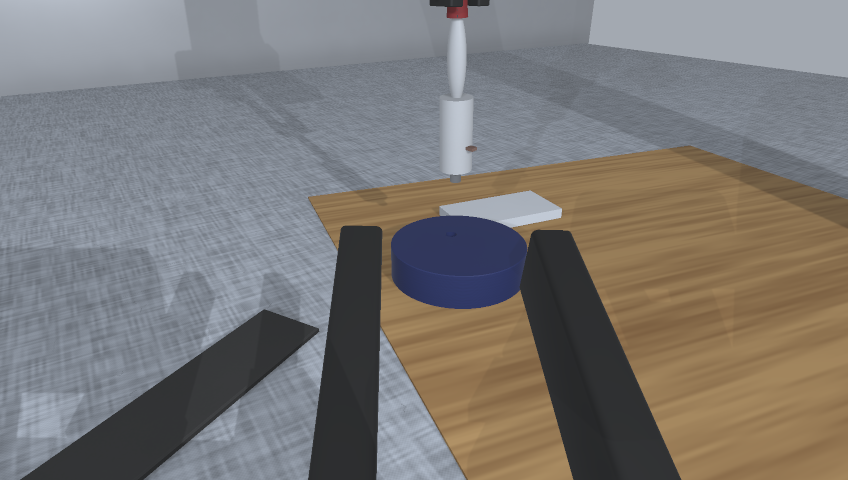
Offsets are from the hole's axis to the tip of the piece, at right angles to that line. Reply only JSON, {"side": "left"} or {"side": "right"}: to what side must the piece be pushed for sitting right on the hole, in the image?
{"side": "left"}
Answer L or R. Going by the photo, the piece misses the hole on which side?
R
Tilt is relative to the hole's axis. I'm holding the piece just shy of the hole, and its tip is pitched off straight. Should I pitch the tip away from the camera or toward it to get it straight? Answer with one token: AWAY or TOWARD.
TOWARD
